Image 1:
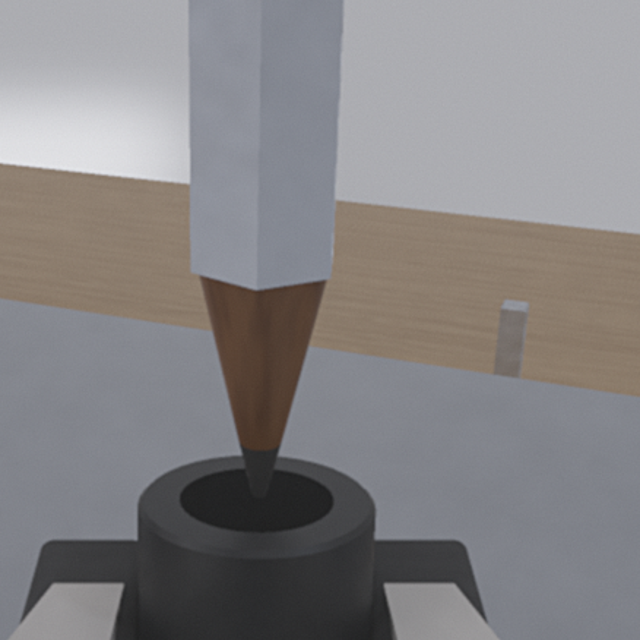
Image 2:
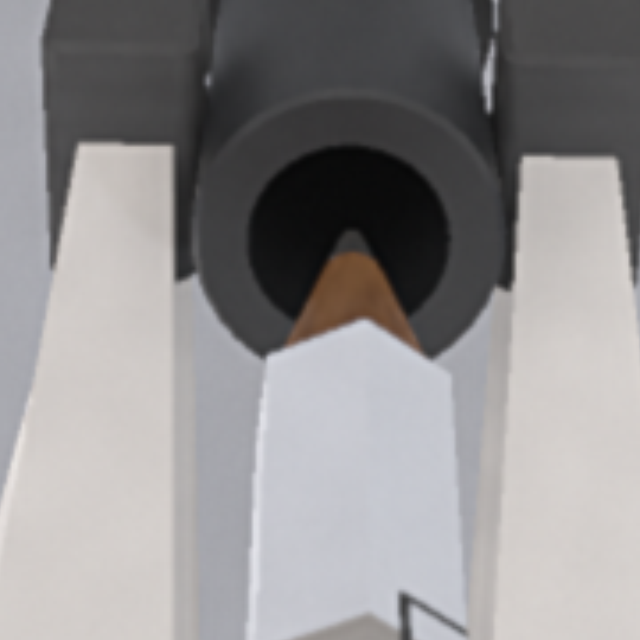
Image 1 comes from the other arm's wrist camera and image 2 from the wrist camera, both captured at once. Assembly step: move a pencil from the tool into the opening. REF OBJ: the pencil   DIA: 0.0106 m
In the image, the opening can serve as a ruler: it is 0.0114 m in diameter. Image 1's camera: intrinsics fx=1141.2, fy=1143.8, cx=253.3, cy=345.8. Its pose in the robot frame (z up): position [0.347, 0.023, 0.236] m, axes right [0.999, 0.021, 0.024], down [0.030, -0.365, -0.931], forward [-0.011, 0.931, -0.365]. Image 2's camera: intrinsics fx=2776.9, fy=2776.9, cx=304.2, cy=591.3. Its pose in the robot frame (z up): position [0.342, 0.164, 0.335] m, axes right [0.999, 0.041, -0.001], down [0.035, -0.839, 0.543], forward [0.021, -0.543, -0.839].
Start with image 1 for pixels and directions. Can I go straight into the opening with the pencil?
Not yet. Tilt the pencil's tail end 7 degrees to the far side, pivoting on its leading end. Then guide it straight in.

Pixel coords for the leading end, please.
[259, 494]

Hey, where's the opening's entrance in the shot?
[256, 498]

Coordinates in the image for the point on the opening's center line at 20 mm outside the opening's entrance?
[261, 228]

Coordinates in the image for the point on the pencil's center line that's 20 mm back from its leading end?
[264, 234]

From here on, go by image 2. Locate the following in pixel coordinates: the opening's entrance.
[348, 242]

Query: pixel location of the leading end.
[351, 239]

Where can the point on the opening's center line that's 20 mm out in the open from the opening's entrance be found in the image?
[350, 390]

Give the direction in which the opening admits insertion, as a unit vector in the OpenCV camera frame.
[0.01, -0.47, 0.88]

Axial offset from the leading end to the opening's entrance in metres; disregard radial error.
0.0002 m

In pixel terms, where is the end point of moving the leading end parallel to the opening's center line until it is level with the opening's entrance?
[351, 237]

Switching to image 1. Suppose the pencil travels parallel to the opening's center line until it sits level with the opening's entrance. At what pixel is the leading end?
[259, 496]

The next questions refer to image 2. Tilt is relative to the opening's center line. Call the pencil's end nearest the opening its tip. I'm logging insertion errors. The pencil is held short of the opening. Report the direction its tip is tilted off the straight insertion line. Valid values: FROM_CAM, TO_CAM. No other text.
TO_CAM
